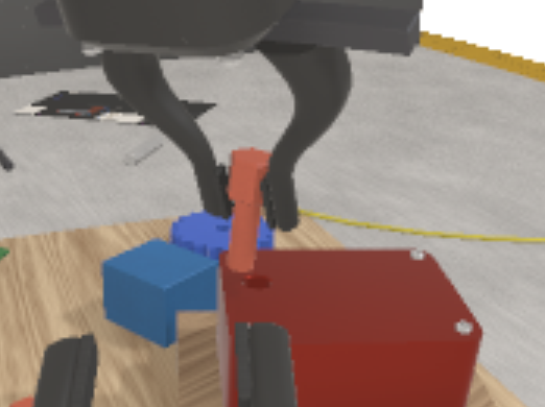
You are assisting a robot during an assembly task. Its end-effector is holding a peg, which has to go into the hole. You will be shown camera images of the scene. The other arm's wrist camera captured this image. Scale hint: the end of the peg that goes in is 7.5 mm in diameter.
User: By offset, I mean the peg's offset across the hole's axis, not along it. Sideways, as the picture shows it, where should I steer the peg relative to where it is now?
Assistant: Further right

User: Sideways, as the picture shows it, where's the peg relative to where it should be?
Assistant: Too far left

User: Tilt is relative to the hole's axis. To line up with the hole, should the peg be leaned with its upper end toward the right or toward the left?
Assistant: Its upper end should be leaned toward the left.

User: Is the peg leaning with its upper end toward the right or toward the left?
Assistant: Its upper end is leaning toward the right.

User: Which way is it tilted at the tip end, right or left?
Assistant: left
